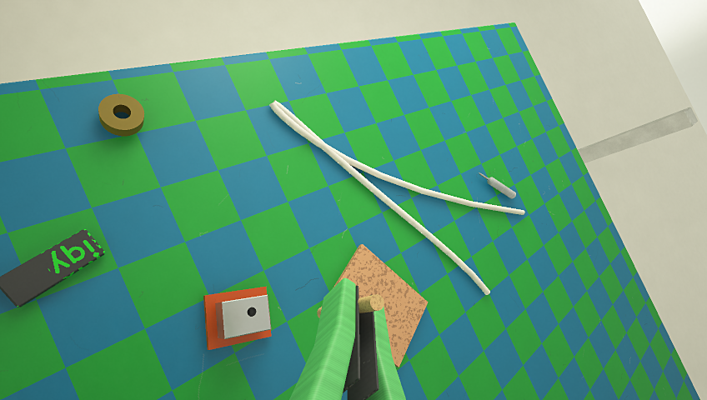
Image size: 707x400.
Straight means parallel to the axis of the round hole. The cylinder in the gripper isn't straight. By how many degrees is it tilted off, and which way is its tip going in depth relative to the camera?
5°, tip away from the camera

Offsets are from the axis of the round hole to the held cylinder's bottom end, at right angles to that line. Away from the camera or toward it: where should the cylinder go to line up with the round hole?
Toward it

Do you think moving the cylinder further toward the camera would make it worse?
No

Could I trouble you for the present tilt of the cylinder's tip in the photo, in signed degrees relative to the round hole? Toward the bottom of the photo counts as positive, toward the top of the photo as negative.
+3°

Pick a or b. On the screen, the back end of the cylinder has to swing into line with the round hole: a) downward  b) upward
a
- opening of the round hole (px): (251, 311)
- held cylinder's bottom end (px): (322, 313)
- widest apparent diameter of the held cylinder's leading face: 12 px
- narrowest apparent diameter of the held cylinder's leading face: 11 px
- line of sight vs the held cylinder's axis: 21 degrees
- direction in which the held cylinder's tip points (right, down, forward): [-0.43, 0.32, 0.84]
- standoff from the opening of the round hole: 84.4 mm
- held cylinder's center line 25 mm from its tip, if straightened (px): (350, 311)
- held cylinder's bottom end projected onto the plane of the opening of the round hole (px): (264, 315)
